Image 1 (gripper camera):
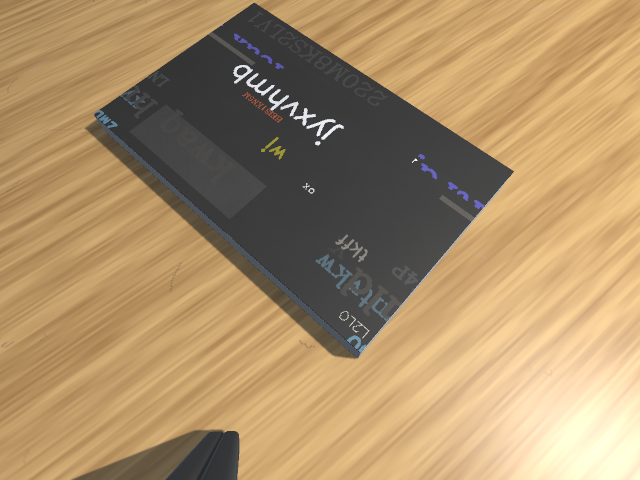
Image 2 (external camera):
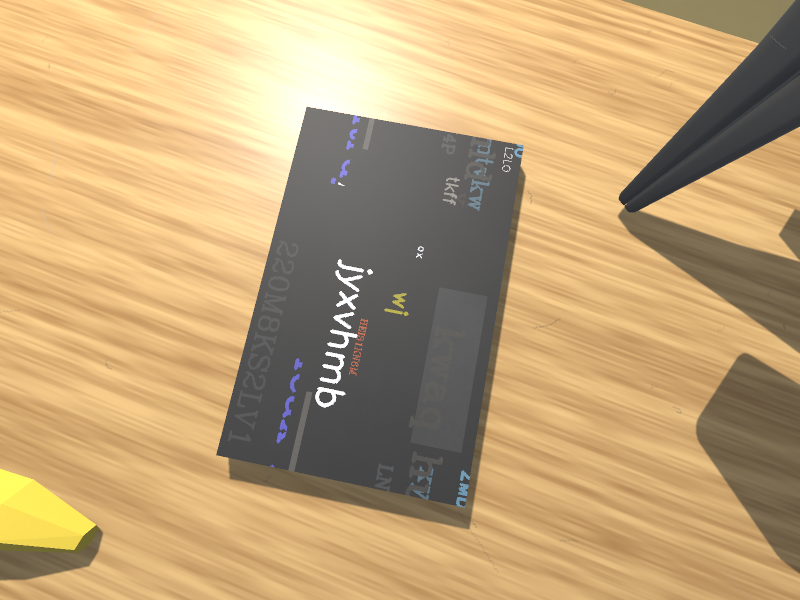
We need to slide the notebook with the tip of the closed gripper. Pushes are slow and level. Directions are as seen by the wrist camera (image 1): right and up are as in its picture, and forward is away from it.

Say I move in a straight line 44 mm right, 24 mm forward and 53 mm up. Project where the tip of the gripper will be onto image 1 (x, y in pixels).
[375, 243]

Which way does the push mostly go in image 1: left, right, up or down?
up

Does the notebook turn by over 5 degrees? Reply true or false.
true

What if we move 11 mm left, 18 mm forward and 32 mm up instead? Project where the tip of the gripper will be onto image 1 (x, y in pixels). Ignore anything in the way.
[201, 309]

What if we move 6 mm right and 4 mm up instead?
[247, 426]
